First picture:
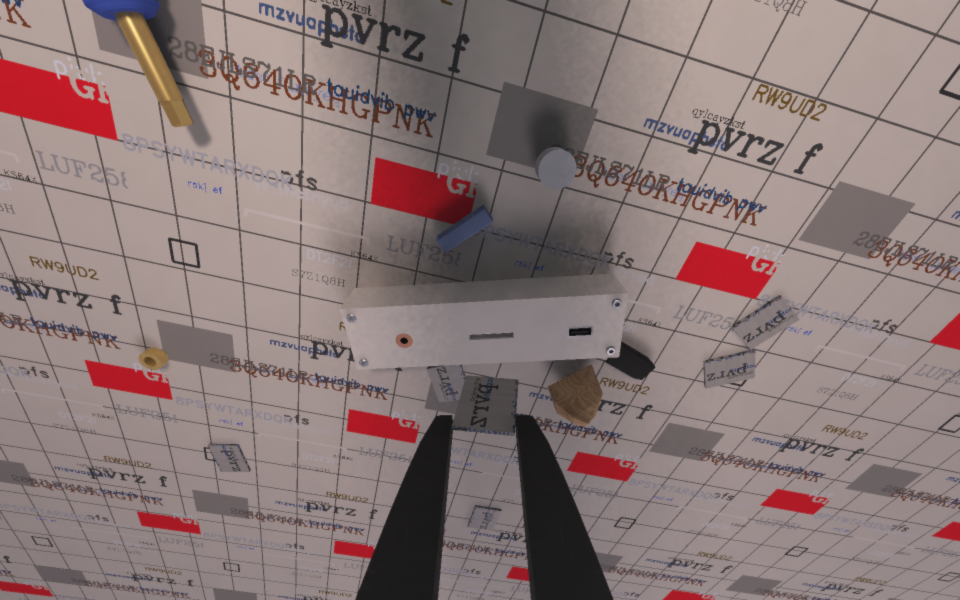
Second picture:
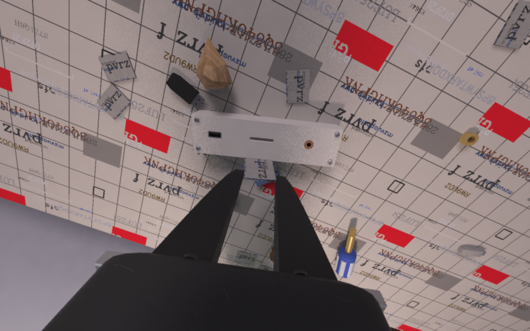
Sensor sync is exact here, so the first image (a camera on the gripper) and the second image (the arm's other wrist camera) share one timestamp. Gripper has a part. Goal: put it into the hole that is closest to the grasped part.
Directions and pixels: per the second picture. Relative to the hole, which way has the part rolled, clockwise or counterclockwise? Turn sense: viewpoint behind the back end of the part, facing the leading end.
clockwise

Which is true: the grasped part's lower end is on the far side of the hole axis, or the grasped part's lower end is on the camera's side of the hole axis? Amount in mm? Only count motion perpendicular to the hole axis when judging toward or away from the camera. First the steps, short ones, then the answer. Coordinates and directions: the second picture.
The second picture: leading end at (258, 159), hole at (261, 139)
The first picture: leading end at (492, 378), hole at (491, 336)
Let g be the gap along the axis, d the offset away from the second picture's camera, and s the offset to the right in the second picture
s ≈ 0.5 mm
In the second picture it looks 17.6 mm out along the axis: 0.31 g + 0.95 d = 17.6
In the first picture it looks 19.4 mm out along the axis: 0.56 g - 0.82 d - 0.06 s = 19.4
Solving: g = 41.8 mm, d = 4.9 mm
Answer: far side, 4.9 mm

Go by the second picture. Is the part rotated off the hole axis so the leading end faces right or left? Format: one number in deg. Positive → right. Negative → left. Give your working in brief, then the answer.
Leading end at (258, 159)
30 mm back along its center line: (259, 178)
If it were straight, that would be at (254, 175)
The difference has a component of 5.4 px right
At about 1.35 px/mm, that's 5.4 / 1.35 = 4.0 mm
Its back end leans asin(4.0 / 30) = 8° that way, so its leading end points left
Answer: -8

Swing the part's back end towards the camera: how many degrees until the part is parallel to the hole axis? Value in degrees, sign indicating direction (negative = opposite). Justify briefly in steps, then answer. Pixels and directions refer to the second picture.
Leading end at (258, 159)
30 mm back along its center line: (259, 178)
If it were straight, that would be at (254, 175)
The difference has a component of 1.7 px away from the camera
At about 1.18 px/mm, that's 1.7 / 1.18 = 1.4 mm
Its back end leans asin(1.4 / 30) = 3° that way, so its leading end points towards the camera
Answer: 3
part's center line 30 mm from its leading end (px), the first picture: (483, 427)
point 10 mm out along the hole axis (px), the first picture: (491, 346)
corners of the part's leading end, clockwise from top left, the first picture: (466, 375), (518, 379), (518, 382), (466, 378)
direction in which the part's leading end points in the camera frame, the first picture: [0.14, -0.42, 0.89]
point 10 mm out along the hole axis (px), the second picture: (261, 142)
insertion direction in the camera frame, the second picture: [0.05, -0.42, 0.91]
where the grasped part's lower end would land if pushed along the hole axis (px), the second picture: (261, 144)
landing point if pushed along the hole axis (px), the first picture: (490, 328)
